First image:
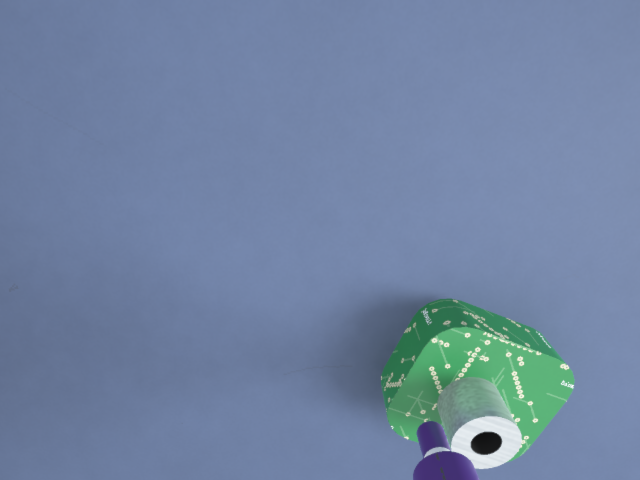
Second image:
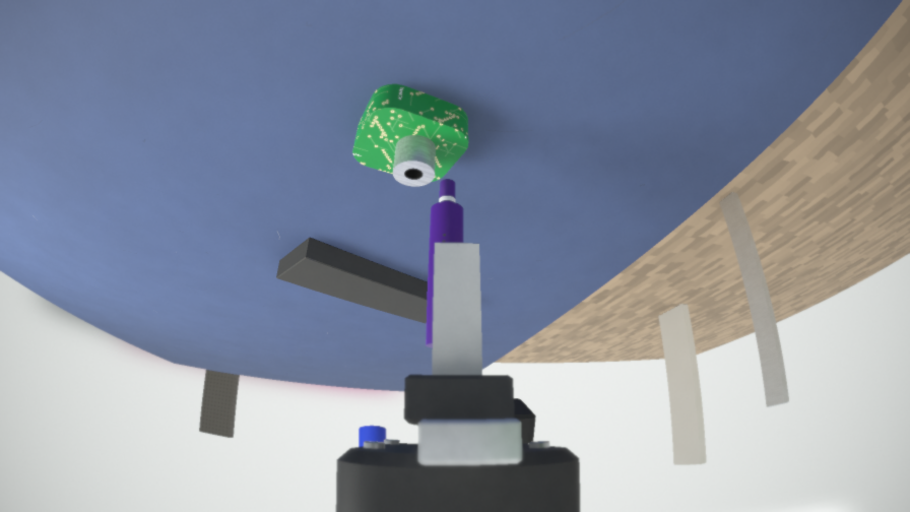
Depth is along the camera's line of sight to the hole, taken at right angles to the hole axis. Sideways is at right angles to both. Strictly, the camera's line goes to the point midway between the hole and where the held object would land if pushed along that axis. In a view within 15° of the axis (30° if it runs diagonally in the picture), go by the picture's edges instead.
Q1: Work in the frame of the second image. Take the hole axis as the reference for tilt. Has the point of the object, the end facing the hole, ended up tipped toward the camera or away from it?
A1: Toward the camera
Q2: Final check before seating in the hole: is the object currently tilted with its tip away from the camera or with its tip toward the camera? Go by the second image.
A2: It is tilted with its tip 3.5° toward the camera.
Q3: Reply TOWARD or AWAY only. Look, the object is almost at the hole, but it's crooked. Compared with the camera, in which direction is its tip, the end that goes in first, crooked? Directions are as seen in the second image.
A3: TOWARD
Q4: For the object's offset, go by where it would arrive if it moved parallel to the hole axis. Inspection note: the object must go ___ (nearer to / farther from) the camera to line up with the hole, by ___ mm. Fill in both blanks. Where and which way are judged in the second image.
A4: Nearer to, 4 mm
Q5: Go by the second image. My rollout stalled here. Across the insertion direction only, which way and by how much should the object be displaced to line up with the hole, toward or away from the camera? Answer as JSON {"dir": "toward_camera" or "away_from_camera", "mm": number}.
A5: {"dir": "toward_camera", "mm": 4}
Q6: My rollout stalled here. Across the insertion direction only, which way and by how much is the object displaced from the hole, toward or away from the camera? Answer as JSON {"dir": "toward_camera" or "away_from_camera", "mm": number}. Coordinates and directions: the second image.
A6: {"dir": "away_from_camera", "mm": 4}
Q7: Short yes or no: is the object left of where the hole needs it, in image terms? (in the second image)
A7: No
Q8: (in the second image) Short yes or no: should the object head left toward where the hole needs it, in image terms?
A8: Yes
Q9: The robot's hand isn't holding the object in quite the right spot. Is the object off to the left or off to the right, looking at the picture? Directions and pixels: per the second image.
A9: It's off to the right.
